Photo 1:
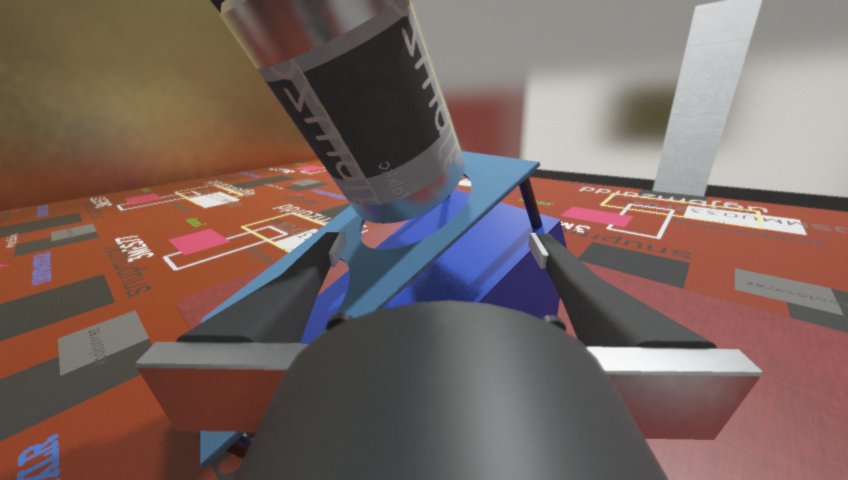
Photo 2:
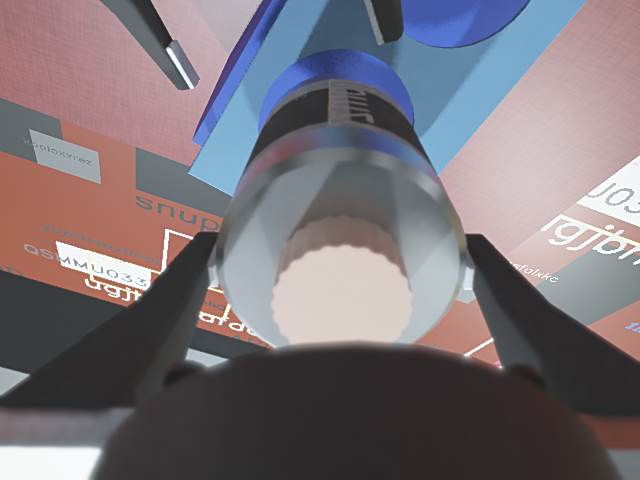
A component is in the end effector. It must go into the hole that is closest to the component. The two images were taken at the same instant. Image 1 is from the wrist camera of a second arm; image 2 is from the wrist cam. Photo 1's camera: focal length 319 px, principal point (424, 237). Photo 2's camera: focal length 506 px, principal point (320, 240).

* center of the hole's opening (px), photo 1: (412, 205)
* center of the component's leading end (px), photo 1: (408, 184)
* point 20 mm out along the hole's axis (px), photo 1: (391, 168)
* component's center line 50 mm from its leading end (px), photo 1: (352, 69)
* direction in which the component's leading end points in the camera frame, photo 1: [0.35, 0.66, 0.66]
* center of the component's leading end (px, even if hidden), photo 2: (336, 150)
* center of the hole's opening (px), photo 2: (336, 130)
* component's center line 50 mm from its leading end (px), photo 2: (338, 212)
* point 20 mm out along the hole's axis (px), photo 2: (343, 153)
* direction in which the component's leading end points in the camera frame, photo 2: [0.02, -0.47, 0.88]
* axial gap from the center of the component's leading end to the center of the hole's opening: 8.8 mm
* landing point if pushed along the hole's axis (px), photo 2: (333, 141)
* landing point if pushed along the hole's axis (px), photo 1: (417, 199)
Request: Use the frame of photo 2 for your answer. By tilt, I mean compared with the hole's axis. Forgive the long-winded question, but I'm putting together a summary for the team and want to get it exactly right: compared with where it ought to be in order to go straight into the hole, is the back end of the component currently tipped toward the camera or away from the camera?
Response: Toward
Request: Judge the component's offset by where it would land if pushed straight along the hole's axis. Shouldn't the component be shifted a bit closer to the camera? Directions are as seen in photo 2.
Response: Yes
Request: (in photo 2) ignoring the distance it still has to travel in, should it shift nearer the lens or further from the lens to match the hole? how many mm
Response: nearer the lens, 3.4 mm
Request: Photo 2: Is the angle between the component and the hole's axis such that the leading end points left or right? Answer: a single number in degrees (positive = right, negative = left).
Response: 4
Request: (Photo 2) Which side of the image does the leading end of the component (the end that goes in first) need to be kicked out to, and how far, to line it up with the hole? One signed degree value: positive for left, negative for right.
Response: 4°
